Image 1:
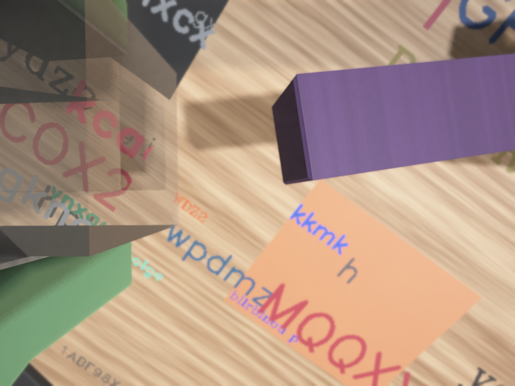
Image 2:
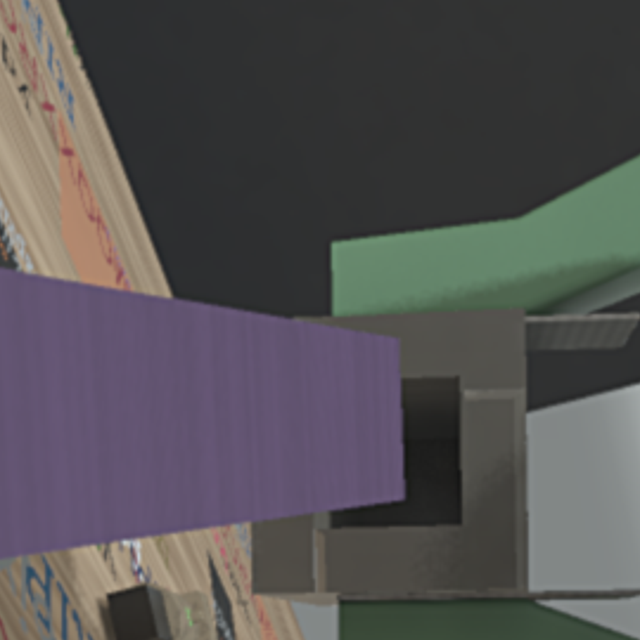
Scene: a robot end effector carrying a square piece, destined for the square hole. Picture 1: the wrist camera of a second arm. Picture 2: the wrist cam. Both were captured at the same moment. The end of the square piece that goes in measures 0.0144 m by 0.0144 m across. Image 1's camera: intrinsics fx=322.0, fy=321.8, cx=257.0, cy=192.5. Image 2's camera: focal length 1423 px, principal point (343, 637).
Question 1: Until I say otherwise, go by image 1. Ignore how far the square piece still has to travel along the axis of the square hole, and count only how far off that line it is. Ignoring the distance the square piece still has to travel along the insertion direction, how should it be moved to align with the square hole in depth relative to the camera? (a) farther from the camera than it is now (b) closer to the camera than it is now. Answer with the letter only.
b
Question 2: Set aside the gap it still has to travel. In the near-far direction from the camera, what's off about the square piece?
It's too far from the camera.
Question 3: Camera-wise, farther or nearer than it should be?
Farther
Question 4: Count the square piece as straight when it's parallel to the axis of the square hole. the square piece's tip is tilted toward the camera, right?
yes
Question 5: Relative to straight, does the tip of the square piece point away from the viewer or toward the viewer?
toward
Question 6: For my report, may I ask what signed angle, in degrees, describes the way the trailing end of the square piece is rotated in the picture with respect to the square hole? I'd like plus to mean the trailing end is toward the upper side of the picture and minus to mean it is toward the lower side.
+5.5°
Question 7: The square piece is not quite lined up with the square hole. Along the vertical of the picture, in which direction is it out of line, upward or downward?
Downward
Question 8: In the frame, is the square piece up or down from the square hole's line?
It's down from the line in the frame.
